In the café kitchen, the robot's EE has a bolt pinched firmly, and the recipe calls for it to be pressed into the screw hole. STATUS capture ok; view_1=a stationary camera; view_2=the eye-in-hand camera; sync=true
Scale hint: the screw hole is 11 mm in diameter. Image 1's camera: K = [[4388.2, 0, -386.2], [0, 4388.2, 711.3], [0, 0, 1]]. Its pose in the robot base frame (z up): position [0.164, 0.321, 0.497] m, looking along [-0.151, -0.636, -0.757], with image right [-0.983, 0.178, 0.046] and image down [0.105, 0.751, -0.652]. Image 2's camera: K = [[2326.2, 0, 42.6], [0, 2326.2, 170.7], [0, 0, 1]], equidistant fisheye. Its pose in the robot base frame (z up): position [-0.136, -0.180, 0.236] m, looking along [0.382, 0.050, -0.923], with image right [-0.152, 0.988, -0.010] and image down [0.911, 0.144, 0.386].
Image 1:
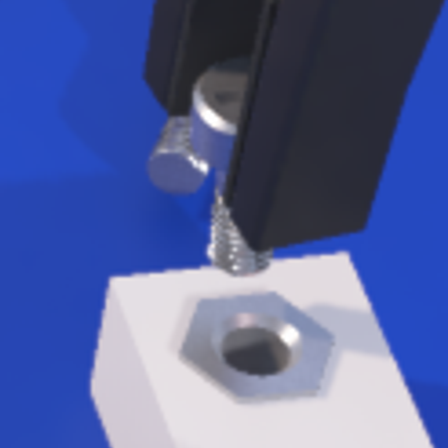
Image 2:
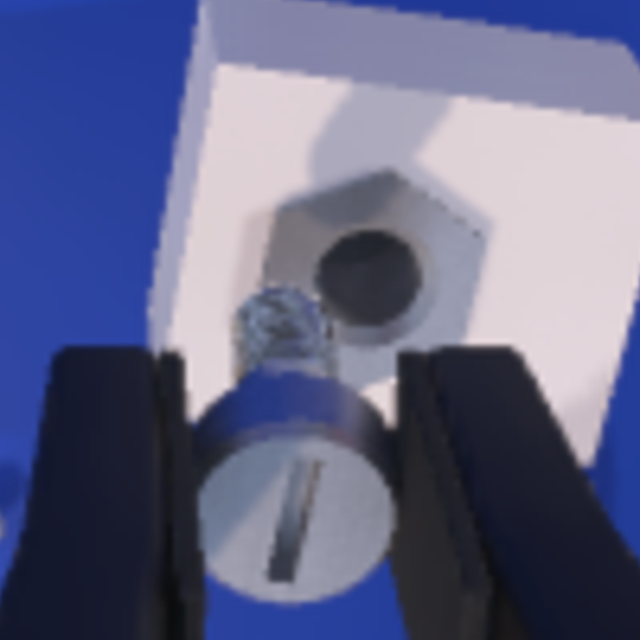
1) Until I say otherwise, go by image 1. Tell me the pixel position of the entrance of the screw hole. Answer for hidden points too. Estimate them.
[257, 344]

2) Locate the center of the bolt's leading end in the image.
[240, 257]

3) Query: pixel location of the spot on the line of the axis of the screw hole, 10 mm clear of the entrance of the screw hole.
[267, 297]

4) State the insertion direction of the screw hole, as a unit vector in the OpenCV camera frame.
[-0.05, 0.65, 0.76]

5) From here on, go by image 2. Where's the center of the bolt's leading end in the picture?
[281, 326]

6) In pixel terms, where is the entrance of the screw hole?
[370, 285]

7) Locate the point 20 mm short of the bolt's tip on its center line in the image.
[288, 438]

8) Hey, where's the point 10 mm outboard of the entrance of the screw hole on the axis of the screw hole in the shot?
[382, 330]

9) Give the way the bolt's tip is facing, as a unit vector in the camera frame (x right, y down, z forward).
[0.06, -0.44, 0.90]

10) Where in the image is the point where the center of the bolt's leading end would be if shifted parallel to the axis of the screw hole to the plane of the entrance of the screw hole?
[273, 285]

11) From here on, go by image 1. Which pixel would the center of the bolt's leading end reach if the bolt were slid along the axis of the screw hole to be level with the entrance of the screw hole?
[231, 301]

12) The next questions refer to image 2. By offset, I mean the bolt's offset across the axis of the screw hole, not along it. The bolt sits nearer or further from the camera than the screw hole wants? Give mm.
Nearer, 2.5 mm.

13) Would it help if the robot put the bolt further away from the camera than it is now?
Yes

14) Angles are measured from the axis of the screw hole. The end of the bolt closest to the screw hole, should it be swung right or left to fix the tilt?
It should be swung left.

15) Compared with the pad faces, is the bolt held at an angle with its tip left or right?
right

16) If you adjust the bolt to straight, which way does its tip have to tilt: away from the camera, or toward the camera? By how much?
Away from the camera, 3 degrees

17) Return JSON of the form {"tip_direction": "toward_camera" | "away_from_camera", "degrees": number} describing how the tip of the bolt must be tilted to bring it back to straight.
{"tip_direction": "away_from_camera", "degrees": 3}
